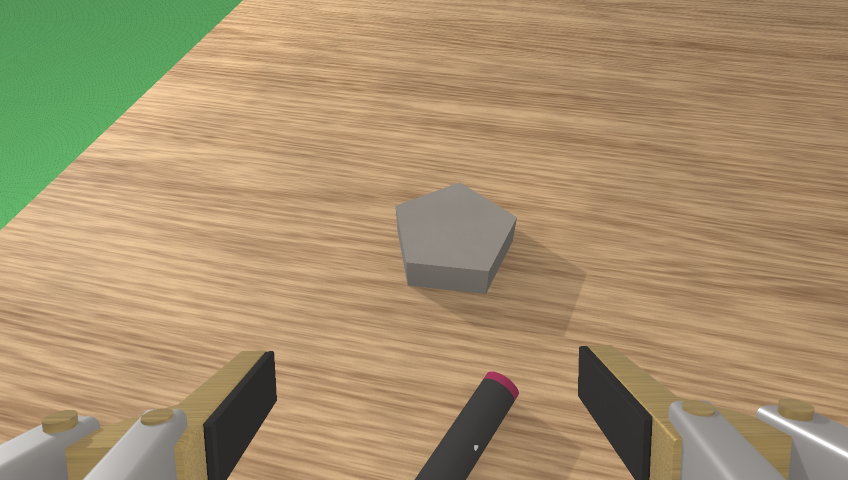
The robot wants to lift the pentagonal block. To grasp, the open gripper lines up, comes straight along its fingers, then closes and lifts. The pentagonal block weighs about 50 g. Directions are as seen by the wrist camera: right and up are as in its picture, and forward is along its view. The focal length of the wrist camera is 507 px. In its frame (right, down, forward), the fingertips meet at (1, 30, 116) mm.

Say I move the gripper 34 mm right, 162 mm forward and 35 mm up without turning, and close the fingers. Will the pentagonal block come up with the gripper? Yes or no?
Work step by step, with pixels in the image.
Open fingertips: (424, 232) and (549, 230)
Their height above the table: 10 mm
Way in: a finger hits the pentagonal block at (419, 248).
Answer: No
